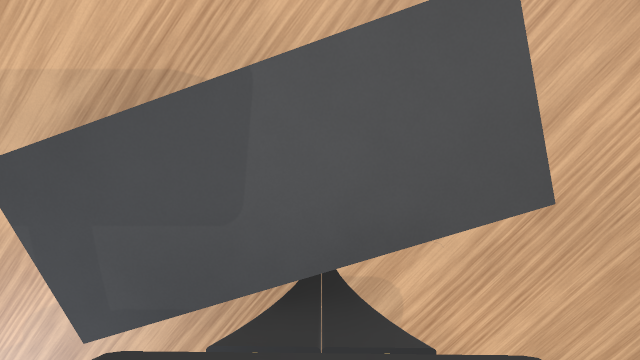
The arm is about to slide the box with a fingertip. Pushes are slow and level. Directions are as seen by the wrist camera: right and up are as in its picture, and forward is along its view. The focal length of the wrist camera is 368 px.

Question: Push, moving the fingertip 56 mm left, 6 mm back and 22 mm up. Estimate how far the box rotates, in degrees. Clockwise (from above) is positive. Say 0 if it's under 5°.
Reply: 18

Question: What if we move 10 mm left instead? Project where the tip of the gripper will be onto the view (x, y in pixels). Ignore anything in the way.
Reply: (298, 274)

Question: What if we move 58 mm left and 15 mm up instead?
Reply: (186, 240)

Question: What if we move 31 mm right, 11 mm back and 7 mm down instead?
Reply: (399, 298)

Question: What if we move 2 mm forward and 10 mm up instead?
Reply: (321, 250)

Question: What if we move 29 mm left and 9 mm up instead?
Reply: (253, 254)
